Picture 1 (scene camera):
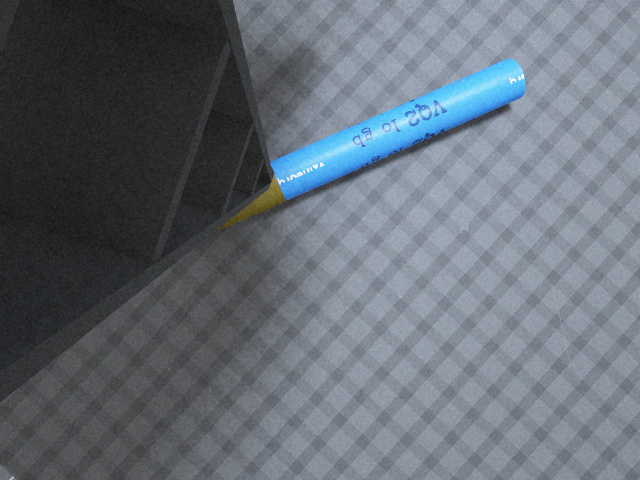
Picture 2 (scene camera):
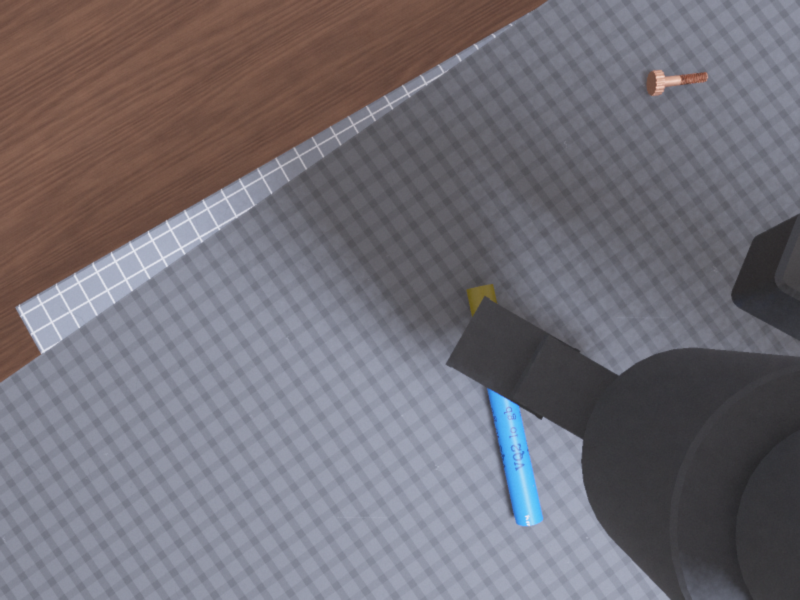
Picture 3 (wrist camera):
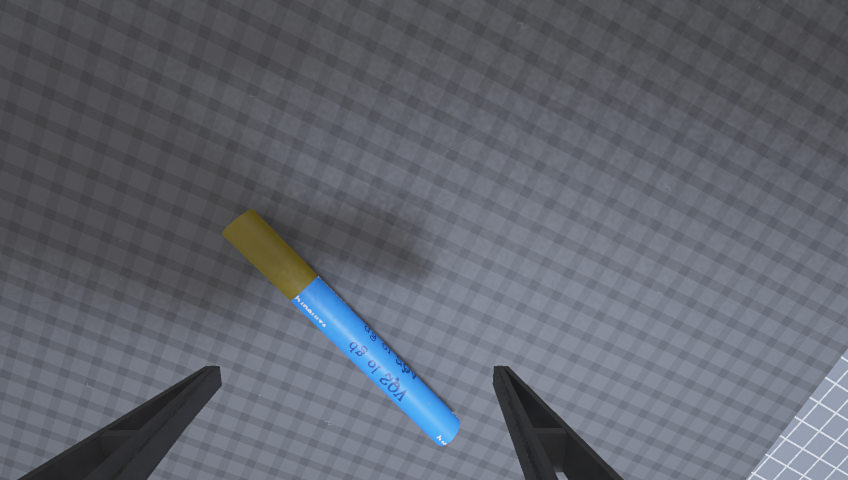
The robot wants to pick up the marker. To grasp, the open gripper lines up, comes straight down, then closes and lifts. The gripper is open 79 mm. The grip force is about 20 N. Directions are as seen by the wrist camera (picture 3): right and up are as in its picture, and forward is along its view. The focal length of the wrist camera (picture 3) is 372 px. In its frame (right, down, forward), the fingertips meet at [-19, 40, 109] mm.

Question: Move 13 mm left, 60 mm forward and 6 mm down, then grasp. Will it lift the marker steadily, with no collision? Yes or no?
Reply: No
